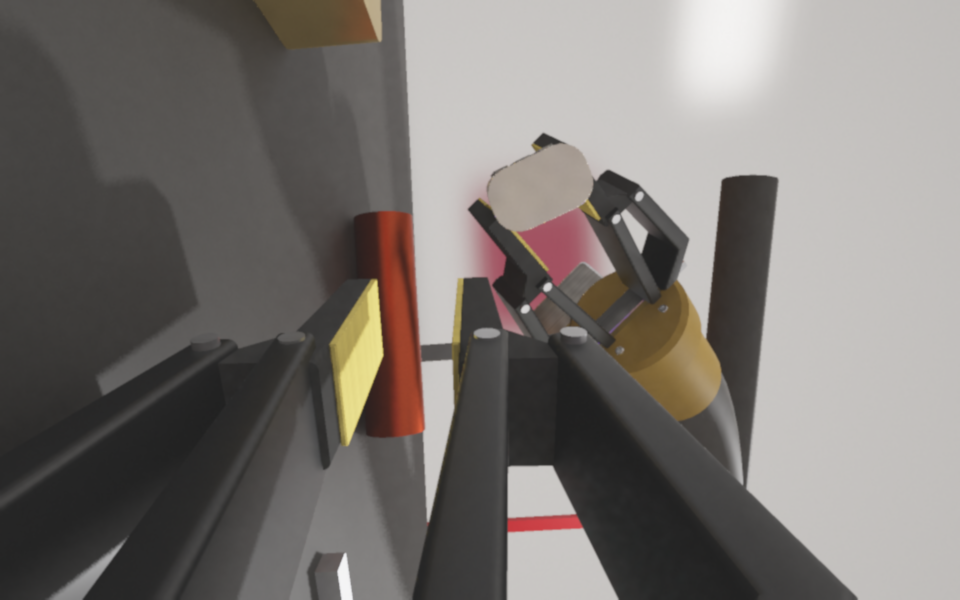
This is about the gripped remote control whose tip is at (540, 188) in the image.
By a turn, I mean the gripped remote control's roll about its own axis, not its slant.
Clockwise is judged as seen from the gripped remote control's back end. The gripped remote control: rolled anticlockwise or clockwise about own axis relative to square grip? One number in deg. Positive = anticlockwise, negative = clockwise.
20.2
